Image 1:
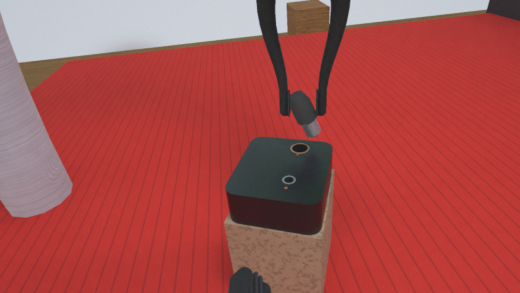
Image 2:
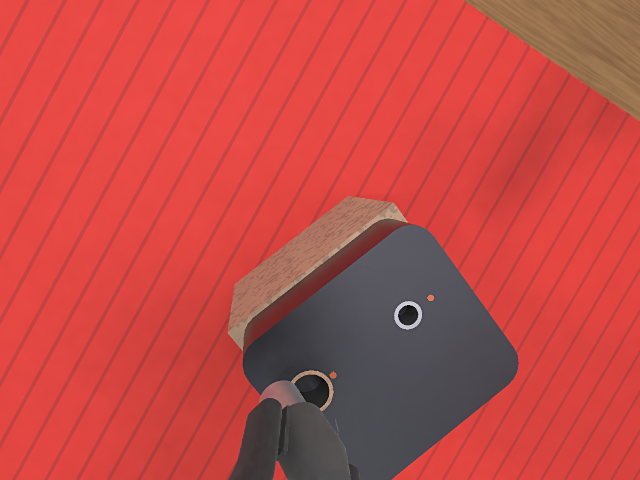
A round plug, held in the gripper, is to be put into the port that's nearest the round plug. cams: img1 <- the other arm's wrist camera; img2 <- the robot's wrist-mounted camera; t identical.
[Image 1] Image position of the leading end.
[314, 134]
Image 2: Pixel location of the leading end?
[276, 394]
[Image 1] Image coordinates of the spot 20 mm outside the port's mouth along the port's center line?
[299, 124]
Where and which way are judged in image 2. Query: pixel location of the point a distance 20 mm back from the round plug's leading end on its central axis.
[305, 443]
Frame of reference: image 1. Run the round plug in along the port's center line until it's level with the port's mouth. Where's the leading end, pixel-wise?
[314, 145]
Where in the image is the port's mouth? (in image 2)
[310, 392]
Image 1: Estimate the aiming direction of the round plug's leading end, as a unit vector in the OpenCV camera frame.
[0.45, 0.76, 0.48]
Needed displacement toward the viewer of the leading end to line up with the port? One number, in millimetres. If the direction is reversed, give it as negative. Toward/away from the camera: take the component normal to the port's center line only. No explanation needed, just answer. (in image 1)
4.0
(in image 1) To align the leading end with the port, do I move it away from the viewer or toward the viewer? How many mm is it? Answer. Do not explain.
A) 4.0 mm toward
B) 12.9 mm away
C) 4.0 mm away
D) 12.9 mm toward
A
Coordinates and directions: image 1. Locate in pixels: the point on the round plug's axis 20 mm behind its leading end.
[303, 111]
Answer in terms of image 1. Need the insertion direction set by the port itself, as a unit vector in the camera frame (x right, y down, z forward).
[0.08, 0.84, 0.54]
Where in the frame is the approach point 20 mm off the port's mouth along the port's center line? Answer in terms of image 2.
[319, 425]
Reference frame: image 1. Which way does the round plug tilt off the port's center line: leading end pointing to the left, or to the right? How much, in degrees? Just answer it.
22 deg right
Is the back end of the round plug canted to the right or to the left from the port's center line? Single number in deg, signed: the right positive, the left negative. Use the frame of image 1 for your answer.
-22
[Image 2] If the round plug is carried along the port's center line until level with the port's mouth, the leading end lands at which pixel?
[274, 381]
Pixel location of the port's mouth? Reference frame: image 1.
[299, 148]
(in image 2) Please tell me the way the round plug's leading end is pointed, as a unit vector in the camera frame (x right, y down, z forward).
[-0.42, -0.32, 0.85]
